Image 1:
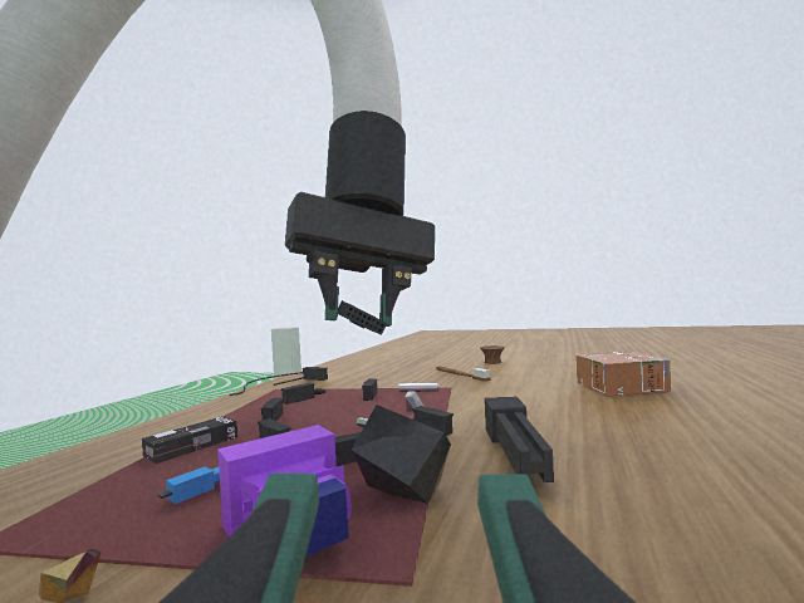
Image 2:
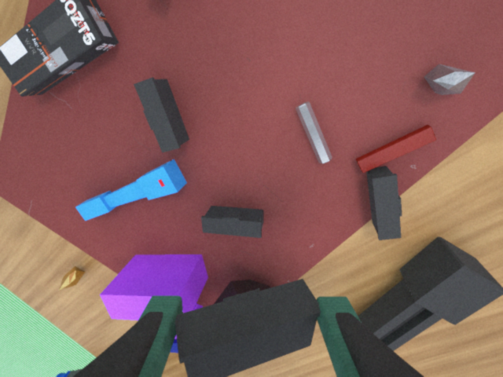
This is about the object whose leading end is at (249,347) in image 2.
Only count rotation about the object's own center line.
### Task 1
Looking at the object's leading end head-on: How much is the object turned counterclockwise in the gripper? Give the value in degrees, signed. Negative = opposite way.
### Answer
-19

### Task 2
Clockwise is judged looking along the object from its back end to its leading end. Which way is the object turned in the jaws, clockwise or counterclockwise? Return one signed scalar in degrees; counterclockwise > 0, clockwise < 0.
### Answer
19

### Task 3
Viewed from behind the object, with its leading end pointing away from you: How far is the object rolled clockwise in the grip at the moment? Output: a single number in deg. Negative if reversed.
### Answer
-19

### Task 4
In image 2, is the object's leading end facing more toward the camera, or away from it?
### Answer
Away
